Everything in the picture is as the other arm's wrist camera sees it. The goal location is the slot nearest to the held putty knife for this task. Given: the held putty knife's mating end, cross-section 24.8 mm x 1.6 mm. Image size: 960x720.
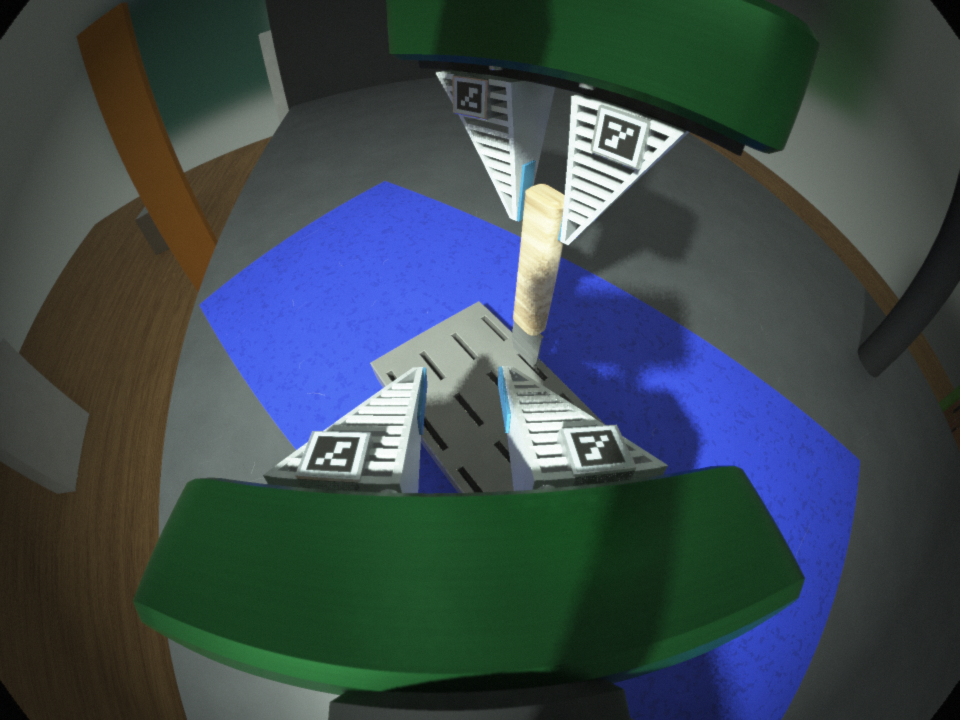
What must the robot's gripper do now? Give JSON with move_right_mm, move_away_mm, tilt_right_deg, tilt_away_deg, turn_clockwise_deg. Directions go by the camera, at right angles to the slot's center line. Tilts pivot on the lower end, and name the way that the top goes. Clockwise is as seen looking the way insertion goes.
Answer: {"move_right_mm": 7.3, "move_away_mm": -1.4, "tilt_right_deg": 0, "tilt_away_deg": 0, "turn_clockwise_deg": -1}
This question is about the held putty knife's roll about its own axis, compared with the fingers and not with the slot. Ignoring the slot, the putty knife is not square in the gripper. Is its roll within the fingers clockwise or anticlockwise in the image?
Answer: Clockwise
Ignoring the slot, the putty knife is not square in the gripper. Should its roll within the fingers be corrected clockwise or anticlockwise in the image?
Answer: Anticlockwise
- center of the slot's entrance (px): (532, 365)
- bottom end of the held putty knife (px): (523, 356)
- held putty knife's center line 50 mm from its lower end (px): (531, 306)
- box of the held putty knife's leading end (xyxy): [513, 347, 533, 366]
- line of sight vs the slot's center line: 35°
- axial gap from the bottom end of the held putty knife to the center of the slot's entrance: 5.8 mm
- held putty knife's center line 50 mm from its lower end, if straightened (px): (531, 305)
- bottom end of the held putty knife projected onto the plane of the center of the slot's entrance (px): (522, 361)
